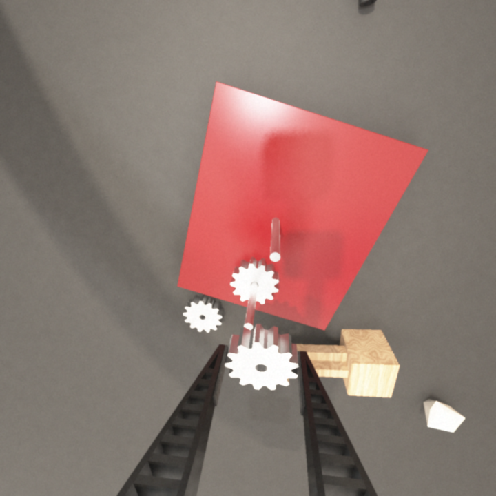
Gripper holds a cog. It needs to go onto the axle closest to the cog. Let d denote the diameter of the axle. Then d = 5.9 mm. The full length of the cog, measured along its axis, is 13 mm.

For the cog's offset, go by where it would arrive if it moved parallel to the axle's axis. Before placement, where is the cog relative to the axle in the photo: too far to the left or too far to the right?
It's too far to the right.

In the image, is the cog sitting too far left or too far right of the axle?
Right

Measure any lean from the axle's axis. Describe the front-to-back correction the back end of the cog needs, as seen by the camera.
Leaning toward the camera

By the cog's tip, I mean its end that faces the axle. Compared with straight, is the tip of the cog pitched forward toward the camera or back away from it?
The tip is pitched forward toward the camera.
